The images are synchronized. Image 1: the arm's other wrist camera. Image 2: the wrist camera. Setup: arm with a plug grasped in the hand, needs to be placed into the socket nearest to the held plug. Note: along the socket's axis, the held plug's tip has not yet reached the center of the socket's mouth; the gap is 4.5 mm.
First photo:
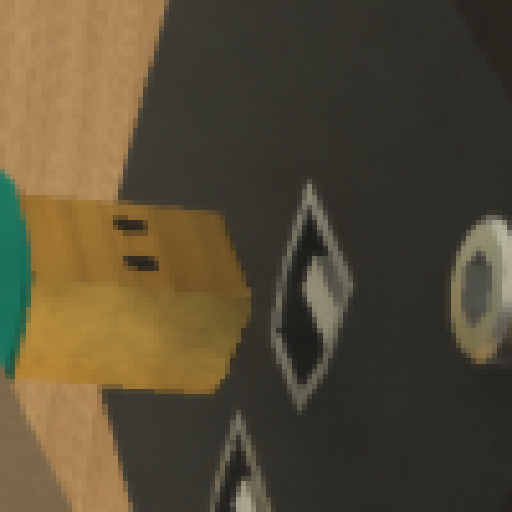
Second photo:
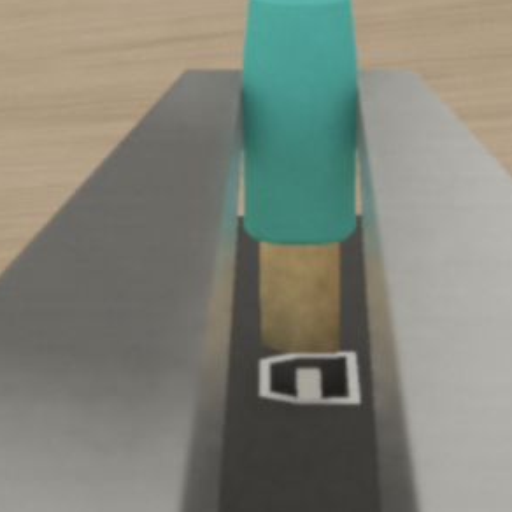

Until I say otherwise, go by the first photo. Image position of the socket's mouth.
[307, 303]
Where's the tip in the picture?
[223, 310]
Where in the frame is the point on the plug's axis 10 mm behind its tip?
[41, 293]
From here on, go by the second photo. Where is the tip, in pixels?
[299, 335]
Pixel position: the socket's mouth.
[308, 377]
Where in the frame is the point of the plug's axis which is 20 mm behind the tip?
[299, 139]
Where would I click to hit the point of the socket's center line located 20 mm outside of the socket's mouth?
[309, 184]
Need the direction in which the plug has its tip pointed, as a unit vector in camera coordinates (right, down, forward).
[0.00, 0.96, 0.28]
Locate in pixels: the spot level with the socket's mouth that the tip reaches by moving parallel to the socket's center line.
[299, 377]
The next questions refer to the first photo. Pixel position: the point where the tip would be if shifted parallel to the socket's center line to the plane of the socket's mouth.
[303, 317]
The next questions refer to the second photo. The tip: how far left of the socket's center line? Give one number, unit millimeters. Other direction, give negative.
1
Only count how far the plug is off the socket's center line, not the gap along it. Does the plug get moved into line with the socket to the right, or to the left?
right
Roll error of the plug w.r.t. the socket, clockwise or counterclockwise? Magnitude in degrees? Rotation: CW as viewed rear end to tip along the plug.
1 degree clockwise
